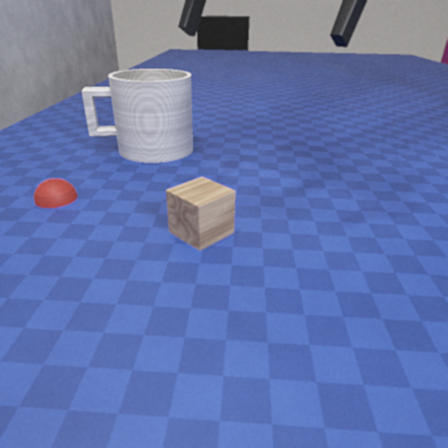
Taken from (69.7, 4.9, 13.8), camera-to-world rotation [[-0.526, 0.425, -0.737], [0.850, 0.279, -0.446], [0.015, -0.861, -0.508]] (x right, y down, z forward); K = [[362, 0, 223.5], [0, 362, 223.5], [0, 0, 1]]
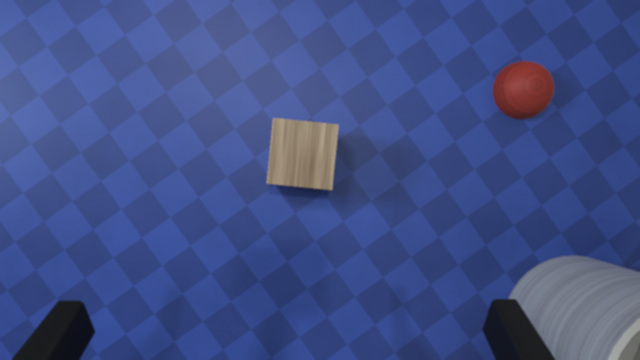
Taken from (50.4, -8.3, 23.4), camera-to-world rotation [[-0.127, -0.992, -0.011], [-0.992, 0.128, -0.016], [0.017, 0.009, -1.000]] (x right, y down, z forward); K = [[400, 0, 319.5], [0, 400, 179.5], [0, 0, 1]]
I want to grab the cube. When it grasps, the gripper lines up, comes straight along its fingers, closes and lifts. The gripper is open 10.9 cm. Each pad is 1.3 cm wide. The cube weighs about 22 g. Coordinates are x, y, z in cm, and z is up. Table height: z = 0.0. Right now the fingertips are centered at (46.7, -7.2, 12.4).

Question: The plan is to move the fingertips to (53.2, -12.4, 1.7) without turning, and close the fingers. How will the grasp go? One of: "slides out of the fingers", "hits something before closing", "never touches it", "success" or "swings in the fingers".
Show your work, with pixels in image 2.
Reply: Open fingertips: (281, 115) and (481, 116)
Their height above the table: 1.7 cm
Way in: a finger hits the cube at (270, 144).
Answer: hits something before closing
